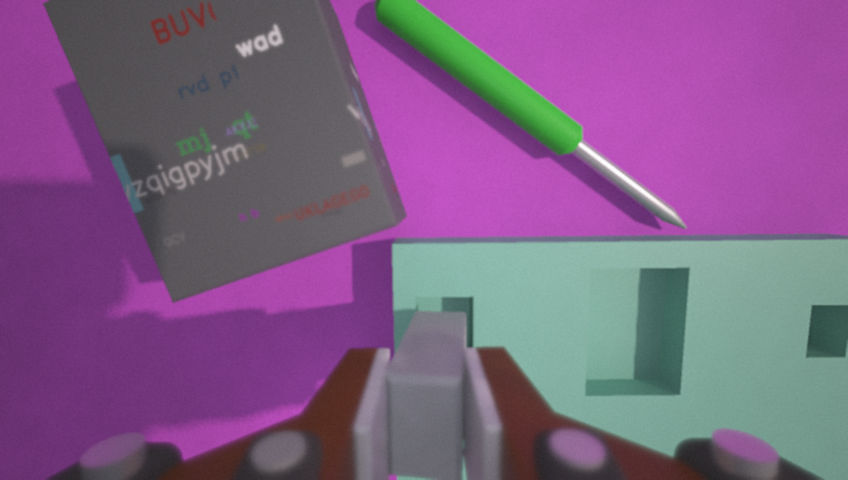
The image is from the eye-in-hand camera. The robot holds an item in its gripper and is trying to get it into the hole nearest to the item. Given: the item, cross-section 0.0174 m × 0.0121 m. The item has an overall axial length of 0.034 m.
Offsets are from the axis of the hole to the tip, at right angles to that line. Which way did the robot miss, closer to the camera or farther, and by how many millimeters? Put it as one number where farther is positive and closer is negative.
+1.2 mm
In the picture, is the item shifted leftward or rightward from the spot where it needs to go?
It's shifted leftward.
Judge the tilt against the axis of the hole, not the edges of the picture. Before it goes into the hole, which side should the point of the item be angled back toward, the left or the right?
It should be angled back toward the left.
